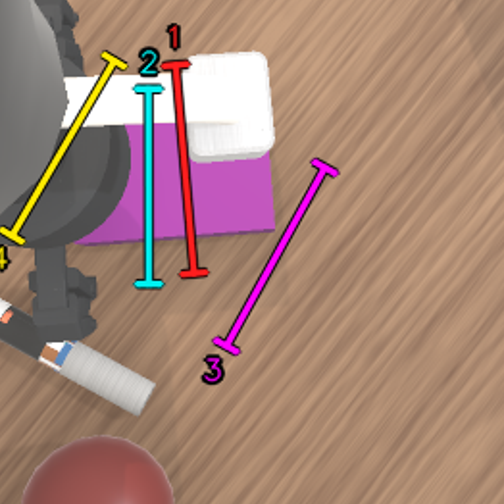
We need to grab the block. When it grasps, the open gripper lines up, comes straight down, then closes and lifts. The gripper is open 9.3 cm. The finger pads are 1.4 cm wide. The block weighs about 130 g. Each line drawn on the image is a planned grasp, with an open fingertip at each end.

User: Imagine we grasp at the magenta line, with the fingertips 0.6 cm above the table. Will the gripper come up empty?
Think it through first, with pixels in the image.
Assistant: Open fingertips: [226, 346] and [324, 167]
Way in: clear.
The fingers overlap it by 2.6 cm from their tips.
They only catch its edge, so the first finger pushes it aside.
Answer: Yes
